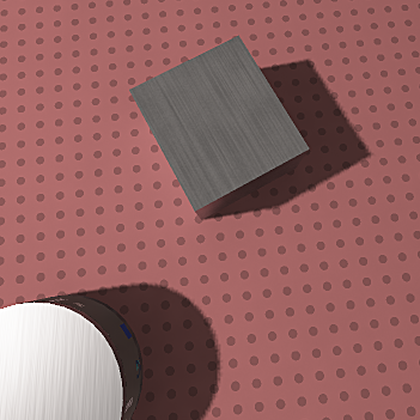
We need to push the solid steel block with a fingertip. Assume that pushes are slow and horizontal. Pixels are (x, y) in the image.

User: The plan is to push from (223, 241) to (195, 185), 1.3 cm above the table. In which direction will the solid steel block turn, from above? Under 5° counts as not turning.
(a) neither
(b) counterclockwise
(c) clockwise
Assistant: c
